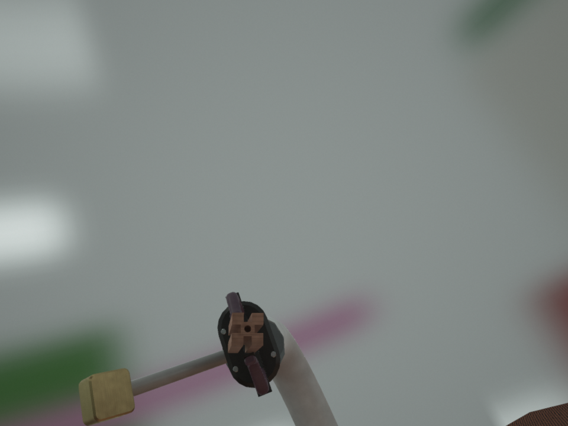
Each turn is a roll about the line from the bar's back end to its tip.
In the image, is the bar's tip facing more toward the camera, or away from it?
Toward
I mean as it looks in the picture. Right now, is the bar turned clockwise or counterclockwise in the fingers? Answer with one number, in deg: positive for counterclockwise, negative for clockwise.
-20
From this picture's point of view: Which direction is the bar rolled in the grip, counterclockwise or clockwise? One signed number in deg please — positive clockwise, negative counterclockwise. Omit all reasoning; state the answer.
20
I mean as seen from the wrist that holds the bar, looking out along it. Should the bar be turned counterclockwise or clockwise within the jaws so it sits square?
Clockwise
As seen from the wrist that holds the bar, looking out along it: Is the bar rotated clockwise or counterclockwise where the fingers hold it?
Counterclockwise
